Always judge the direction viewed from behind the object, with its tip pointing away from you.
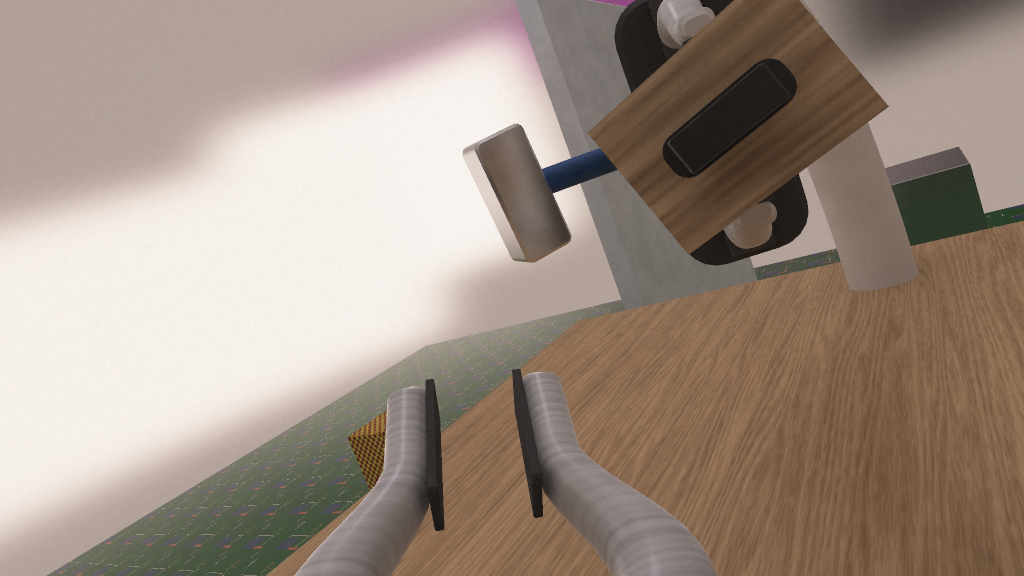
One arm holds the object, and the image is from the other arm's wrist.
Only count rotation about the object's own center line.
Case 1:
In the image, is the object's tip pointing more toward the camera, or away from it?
toward

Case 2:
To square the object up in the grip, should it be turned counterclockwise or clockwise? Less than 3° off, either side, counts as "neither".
counterclockwise
